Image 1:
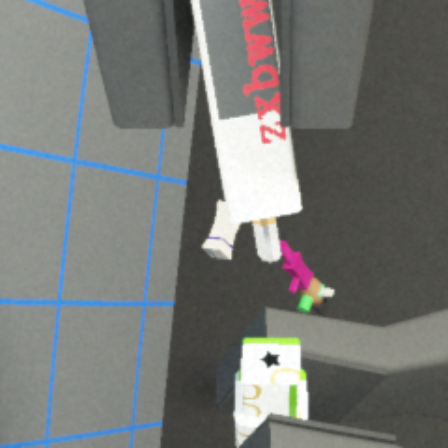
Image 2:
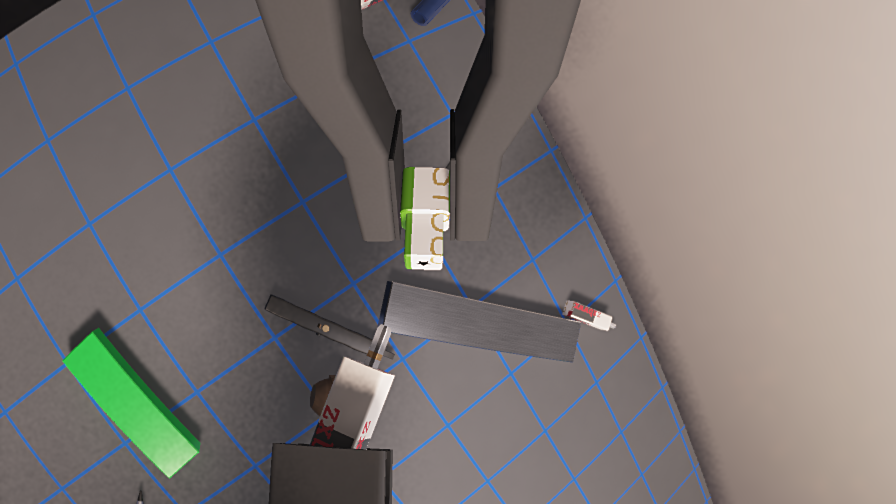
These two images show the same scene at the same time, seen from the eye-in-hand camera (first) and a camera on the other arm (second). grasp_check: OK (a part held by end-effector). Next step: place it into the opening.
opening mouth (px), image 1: (270, 359)
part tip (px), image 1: (271, 258)
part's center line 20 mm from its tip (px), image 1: (252, 144)
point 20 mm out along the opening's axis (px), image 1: (270, 286)
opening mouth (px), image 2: (423, 263)
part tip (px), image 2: (385, 325)
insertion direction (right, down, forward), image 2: [0.02, -0.93, 0.36]
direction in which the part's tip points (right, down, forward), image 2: [0.35, -0.91, 0.22]
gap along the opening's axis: 16 mm
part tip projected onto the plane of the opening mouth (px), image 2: (388, 262)
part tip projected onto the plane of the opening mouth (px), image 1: (271, 318)
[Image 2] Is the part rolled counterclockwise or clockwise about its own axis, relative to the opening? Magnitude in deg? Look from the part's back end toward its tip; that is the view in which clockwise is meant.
9° counterclockwise
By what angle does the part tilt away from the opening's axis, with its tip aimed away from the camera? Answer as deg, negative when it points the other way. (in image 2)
-9
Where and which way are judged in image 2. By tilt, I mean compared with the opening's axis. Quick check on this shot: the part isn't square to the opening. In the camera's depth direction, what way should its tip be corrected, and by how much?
Away from the camera, 9°
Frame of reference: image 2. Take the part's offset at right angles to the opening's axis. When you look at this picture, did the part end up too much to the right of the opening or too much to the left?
left
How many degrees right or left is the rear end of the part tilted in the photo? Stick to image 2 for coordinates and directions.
19° left.
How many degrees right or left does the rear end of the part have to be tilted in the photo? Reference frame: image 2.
19° right.
